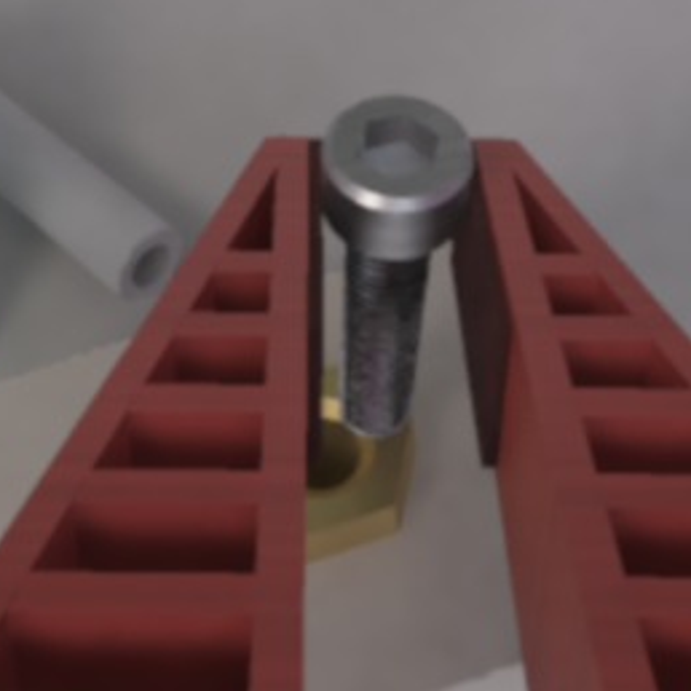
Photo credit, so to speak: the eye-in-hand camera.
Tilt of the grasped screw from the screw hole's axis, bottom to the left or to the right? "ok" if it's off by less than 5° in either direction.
left
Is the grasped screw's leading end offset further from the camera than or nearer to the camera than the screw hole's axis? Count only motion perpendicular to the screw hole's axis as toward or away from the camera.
further
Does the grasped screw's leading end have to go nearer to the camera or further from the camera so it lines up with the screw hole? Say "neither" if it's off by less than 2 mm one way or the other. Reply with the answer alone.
nearer
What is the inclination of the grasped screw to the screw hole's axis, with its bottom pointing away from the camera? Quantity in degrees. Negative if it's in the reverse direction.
1.9
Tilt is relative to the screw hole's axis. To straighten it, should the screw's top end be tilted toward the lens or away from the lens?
Away from the lens, 1.9 degrees.
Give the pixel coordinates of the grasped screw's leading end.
(374, 406)
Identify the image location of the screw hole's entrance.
(320, 446)
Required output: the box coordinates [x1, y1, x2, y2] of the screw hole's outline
[281, 411, 360, 483]
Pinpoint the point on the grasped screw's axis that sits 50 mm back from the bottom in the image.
(395, 173)
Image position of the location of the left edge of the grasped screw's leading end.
(338, 411)
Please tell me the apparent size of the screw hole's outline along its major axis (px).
80 px
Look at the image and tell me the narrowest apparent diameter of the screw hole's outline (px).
72 px
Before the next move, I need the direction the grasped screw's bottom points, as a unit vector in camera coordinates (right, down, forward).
[-0.01, 0.63, 0.78]
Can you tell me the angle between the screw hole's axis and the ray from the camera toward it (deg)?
28.2°
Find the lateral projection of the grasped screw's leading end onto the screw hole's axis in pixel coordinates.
(318, 437)
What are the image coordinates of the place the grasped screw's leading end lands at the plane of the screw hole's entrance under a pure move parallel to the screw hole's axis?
(375, 415)
